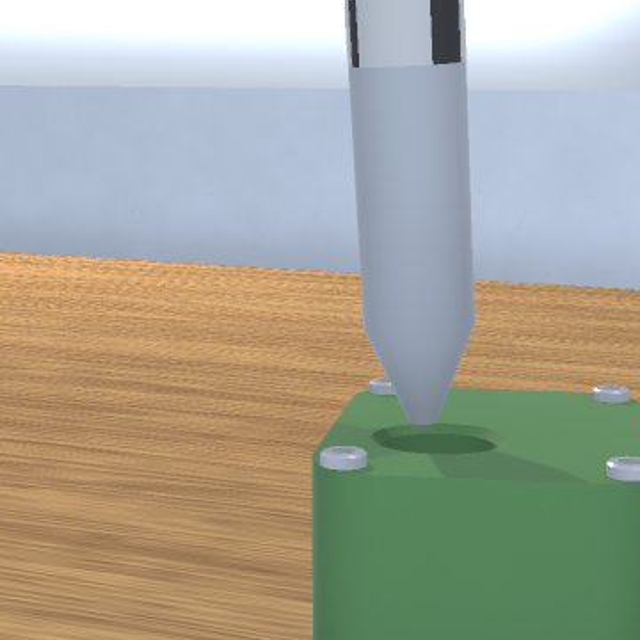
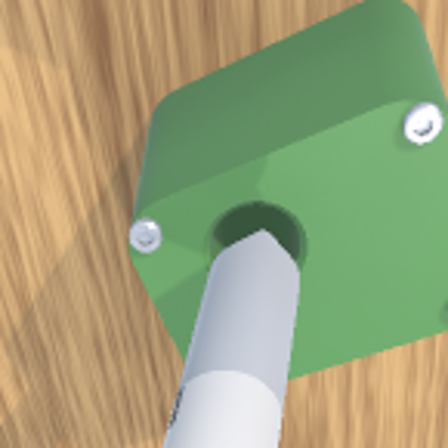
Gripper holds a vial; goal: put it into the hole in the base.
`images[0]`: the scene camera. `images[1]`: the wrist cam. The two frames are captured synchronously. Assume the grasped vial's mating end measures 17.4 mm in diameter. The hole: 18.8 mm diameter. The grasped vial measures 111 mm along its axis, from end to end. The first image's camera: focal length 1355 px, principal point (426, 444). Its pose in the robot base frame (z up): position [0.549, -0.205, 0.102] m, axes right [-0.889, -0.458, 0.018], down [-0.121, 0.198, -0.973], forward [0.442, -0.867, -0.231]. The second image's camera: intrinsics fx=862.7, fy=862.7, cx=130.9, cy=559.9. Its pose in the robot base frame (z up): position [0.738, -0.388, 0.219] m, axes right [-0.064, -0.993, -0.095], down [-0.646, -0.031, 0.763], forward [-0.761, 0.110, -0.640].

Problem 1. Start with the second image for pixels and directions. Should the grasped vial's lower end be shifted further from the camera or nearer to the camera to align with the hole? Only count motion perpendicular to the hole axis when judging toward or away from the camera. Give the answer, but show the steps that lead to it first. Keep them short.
The second image: tip at (262, 240), hole at (254, 251)
The first image: tip at (423, 421), hole at (438, 437)
Let g be the gap along the axis, d the offset away from the second image's camera, and s the offset to the right in the second image
s ≈ 1.6 mm
In the second image it looks -2.0 mm out along the axis: 0.5 g + 0.86 d - 0.01 s = -2.0
In the first image it looks 2.6 mm out along the axis: 0.97 g - 0.09 d + 0.21 s = 2.6
Solving: g = 2.0 mm, d = -3.5 mm
=> Further

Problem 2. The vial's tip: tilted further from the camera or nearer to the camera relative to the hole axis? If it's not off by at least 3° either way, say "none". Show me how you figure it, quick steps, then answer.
If it were straight, the vial would be seen about 30° from end-on
It's seen about 29° from end-on
Its tail end leans 30 - 29 = 1° nearer to the camera, so its tip points further from the camera
=> none

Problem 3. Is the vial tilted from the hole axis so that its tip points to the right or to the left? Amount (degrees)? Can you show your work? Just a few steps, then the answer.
Tip at (262, 240)
50 mm back along its center line: (231, 395)
If it were straight, that would be at (262, 399)
The difference has a component of 31.6 px to the left
At about 6.1 px/mm, that's 31.6 / 6.1 = 5.2 mm
Its tail end leans asin(5.2 / 50) = 6° that way, so its tip points to the right
=> Right, 6°

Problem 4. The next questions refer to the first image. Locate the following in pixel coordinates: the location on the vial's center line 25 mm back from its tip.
(416, 266)

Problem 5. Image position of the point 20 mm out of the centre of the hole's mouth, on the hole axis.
(441, 312)

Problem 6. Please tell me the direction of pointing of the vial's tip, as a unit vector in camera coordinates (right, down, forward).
[0.04, 0.95, 0.31]

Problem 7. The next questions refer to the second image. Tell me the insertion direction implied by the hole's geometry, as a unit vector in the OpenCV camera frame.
[0.09, -0.76, 0.64]

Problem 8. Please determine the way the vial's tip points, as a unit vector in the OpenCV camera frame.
[0.20, -0.75, 0.64]

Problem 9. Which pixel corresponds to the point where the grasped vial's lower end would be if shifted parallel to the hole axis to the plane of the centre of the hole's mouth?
(262, 235)

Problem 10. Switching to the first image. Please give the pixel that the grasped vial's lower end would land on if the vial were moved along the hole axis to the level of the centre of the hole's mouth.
(423, 433)

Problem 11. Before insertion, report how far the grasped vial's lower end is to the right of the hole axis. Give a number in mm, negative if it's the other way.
-2.5

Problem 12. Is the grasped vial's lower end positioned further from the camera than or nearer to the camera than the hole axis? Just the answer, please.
Further
